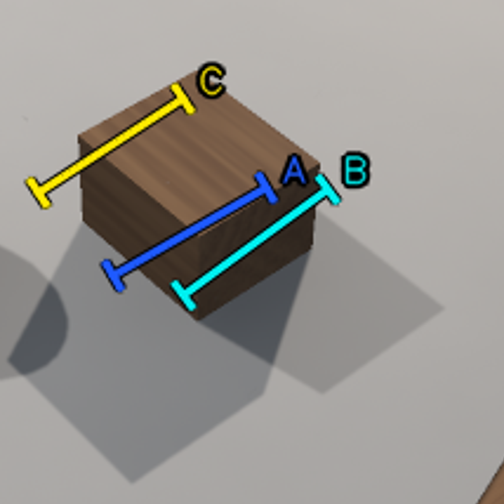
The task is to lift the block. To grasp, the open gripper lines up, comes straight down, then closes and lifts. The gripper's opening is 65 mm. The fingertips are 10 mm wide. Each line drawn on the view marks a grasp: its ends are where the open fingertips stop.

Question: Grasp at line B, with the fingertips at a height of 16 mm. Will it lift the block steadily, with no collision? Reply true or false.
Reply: true
